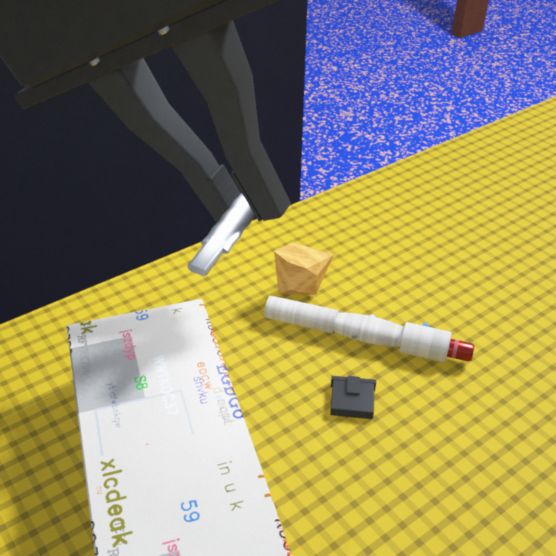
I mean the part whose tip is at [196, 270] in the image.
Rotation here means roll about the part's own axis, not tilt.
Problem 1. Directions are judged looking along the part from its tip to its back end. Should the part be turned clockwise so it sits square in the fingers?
no

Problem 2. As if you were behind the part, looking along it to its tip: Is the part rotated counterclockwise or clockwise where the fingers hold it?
counterclockwise

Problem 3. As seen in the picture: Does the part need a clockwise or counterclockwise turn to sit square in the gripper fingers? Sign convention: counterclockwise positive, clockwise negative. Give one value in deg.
32

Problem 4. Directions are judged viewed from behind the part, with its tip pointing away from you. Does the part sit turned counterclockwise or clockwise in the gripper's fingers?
counterclockwise

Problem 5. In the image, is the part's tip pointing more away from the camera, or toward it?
toward
